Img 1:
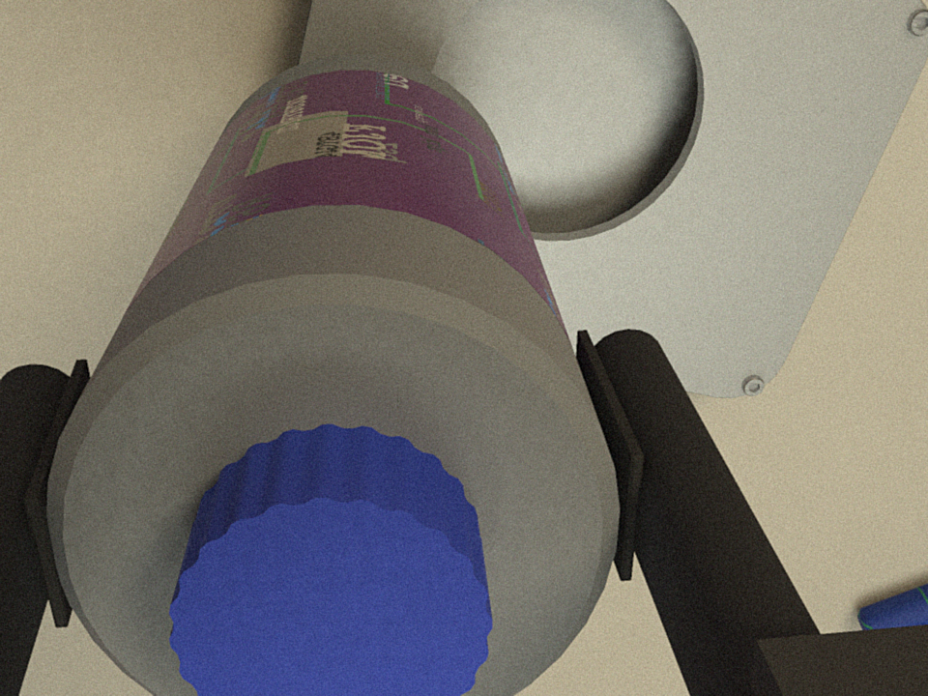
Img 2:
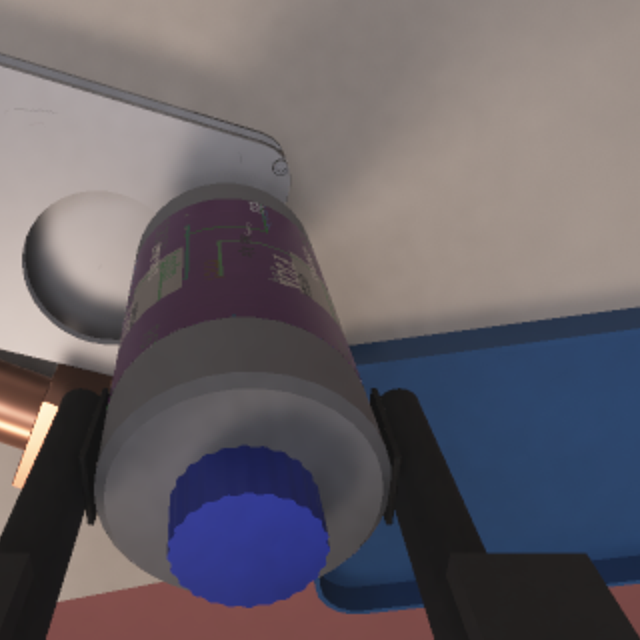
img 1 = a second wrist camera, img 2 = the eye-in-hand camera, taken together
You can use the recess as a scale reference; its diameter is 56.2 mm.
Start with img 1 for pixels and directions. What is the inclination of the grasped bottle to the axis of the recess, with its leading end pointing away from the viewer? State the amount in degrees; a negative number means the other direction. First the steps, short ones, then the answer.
If it were straight, the grasped bottle would be seen about 21° from end-on
It's seen about 18° from end-on
Its rear end leans 21 - 18 = 3° toward the viewer, so its leading end points away from the viewer
=> 3
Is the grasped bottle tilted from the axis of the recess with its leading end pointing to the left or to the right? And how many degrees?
1° right
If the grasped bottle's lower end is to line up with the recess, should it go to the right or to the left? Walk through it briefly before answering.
Leading end at [360, 204], recess at [566, 110]
Gap along the axis ≈ 22.3 mm
Pushed straight in, it lands at [358, 164]
Its miss has a component of 214.2 px to the left
Scale that way ≈ 5.01 px/mm
Offset = 214.2 / 5.01 = 42.8 mm
=> right
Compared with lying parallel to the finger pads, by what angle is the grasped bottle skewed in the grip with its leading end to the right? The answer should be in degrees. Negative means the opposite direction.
3
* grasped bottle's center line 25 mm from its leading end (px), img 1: [357, 252]
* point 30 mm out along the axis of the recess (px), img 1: [597, 159]
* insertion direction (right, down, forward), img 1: [-0.10, -0.48, 0.87]
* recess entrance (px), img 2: [104, 272]
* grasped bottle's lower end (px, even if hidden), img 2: [224, 268]
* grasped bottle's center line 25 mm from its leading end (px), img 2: [227, 304]
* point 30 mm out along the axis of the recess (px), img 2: [89, 307]
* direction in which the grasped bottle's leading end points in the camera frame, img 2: [-0.05, -0.54, 0.84]
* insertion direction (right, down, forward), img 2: [-0.01, -0.50, 0.87]
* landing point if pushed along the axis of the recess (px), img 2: [225, 245]
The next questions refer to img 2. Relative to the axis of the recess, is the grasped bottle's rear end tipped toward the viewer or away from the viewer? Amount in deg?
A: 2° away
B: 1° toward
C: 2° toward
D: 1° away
A
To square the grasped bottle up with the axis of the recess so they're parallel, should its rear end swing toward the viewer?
yes
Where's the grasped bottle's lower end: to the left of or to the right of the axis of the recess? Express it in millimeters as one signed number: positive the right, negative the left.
37.7
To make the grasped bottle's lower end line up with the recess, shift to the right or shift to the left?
left
